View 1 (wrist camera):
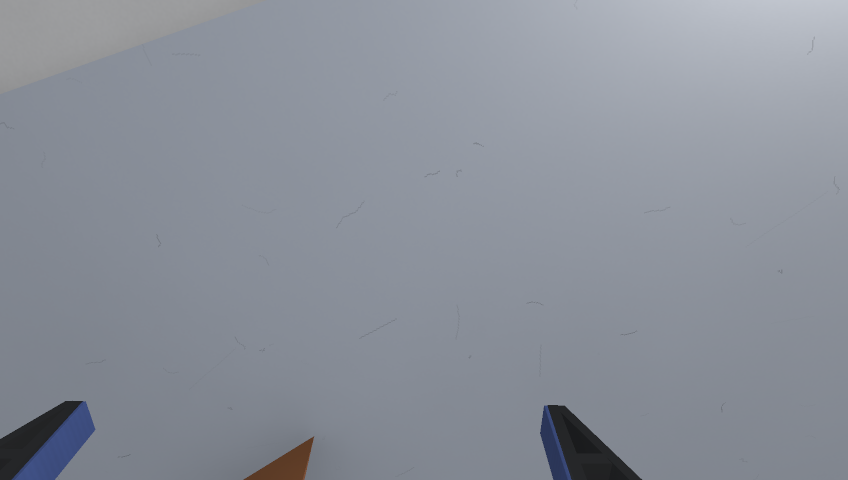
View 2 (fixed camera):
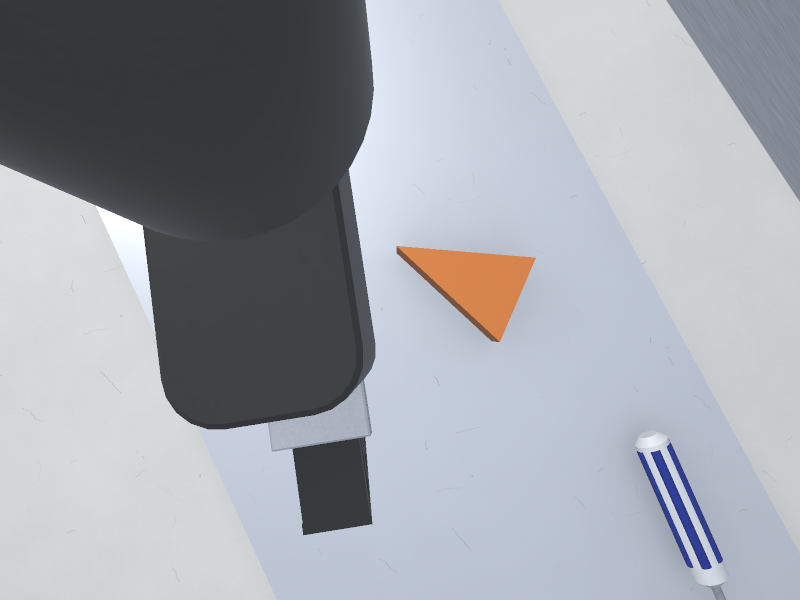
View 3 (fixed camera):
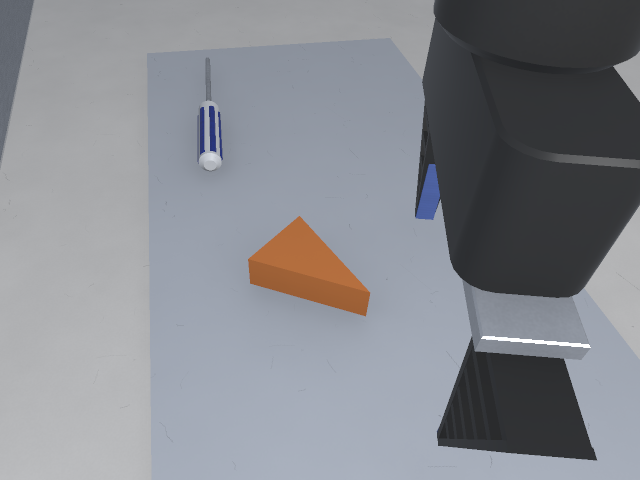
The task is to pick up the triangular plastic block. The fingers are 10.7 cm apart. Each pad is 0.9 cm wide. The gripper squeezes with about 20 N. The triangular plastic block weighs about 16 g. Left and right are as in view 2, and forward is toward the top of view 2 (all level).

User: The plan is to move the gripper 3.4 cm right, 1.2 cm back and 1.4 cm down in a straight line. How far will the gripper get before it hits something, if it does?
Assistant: All the way
